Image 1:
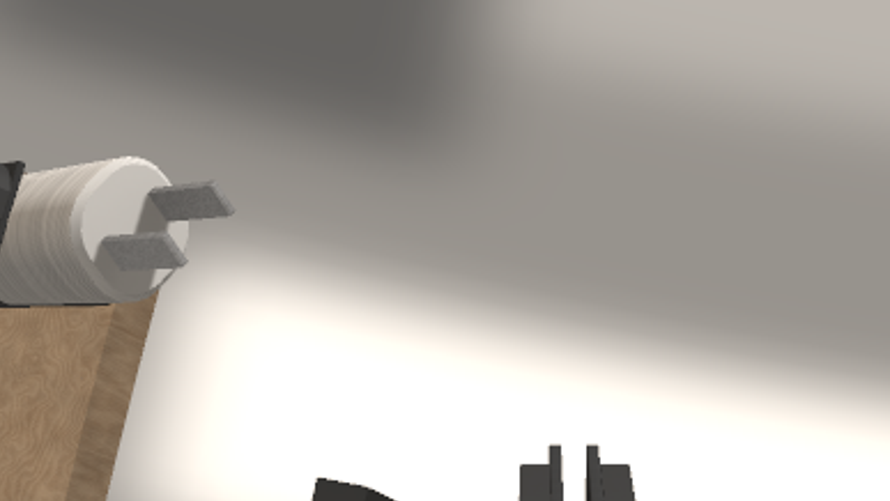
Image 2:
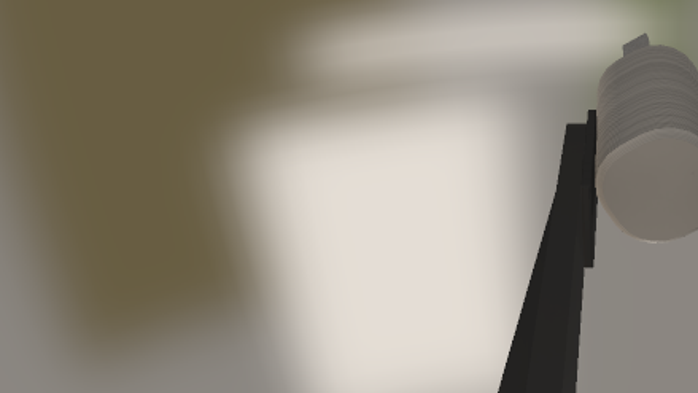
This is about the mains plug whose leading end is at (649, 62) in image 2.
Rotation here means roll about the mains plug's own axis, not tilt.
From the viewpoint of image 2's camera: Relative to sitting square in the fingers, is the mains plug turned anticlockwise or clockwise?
Anticlockwise
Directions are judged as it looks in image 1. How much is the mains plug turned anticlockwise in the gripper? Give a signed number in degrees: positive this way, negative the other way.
-29.9
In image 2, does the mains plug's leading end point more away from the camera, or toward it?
Away
